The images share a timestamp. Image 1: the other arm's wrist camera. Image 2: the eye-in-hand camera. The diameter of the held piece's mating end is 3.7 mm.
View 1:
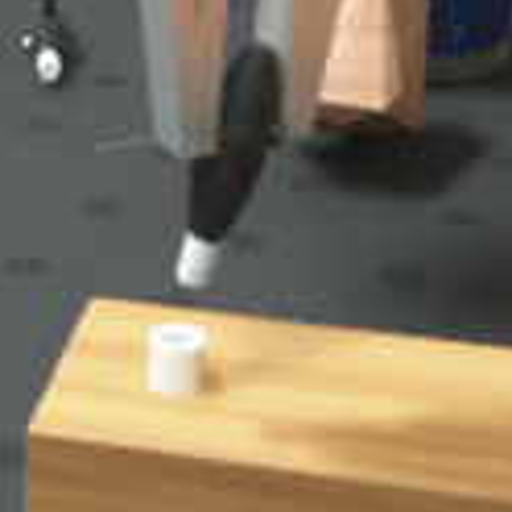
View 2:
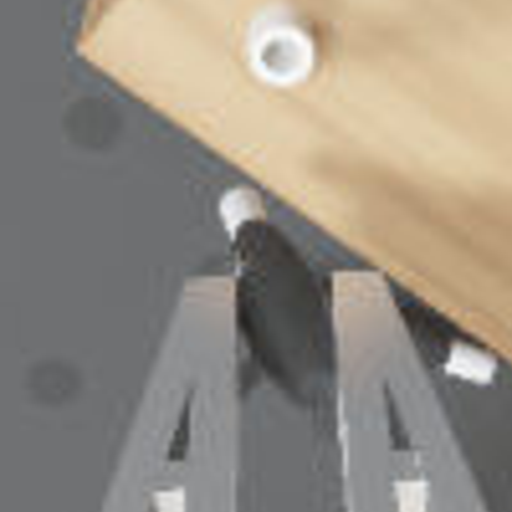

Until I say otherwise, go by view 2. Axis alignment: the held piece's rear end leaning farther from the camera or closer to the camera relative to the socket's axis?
farther
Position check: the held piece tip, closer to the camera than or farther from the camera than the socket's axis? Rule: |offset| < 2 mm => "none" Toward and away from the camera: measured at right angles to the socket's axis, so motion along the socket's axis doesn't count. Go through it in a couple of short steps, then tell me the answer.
View 2: tip at (239, 203), socket at (281, 56)
View 1: tip at (192, 280), socket at (177, 337)
Let g be the gap along the axis, d the offset away from view 2's camera, and s the offset to the right in view 2
s ≈ -4.2 mm
In view 2 it looks 13.8 mm out along the axis: 0.41 g + 0.91 d + 0.03 s = 13.8
In view 1 it looks 6.6 mm out along the axis: 0.89 g - 0.4 d + 0.24 s = 6.6
Solving: g = 12.8 mm, d = 9.5 mm
So: farther
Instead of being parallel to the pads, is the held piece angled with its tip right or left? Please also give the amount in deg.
left, 12°
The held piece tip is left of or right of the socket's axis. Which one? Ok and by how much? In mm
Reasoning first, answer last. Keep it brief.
Tip at (239, 203), socket at (281, 56)
Gap along the axis ≈ 12.8 mm
Pushed straight in, it lands at (240, 141)
Its miss has a component of 41.6 px left
Scale that way ≈ 9.82 px/mm
Offset = 41.6 / 9.82 = 4.2 mm
So: left, 4.2 mm
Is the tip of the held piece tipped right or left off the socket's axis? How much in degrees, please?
left, 12°
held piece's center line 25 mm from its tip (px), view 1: (252, 76)
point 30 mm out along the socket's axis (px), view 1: (190, 106)
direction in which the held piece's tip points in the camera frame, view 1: [-0.18, 0.88, 0.43]
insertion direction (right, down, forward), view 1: [0.04, 0.89, 0.46]
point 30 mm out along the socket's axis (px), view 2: (287, 203)
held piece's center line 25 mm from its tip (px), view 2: (303, 364)
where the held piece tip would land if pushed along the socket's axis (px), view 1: (186, 378)
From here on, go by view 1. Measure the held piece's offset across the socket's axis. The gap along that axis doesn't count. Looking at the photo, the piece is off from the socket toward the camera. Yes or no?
Yes
